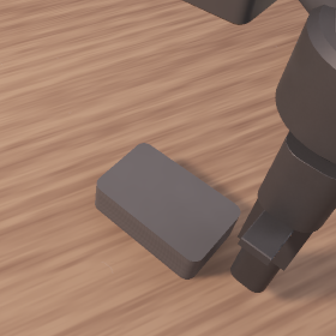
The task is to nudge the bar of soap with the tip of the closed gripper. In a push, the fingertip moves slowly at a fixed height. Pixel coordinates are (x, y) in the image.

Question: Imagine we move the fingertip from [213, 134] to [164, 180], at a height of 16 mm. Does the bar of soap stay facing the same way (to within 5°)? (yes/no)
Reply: no
